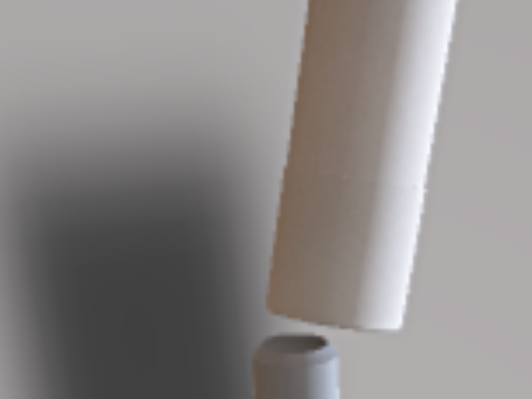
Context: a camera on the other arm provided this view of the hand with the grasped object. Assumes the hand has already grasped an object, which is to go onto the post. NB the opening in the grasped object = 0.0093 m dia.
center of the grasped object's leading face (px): [332, 318]
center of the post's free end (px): [294, 343]
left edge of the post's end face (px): [261, 344]
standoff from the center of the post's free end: 1.7 mm
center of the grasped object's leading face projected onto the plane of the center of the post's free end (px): [332, 335]
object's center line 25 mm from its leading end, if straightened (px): [330, 45]
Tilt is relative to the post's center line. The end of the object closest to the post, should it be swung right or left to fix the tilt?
It should be swung right.
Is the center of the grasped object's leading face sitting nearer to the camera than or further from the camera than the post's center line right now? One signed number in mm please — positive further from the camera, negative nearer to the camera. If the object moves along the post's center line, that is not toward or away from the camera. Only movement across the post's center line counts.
+2.5
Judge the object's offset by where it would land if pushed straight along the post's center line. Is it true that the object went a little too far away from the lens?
Yes
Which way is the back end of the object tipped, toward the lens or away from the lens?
Away from the lens
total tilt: 13.2°
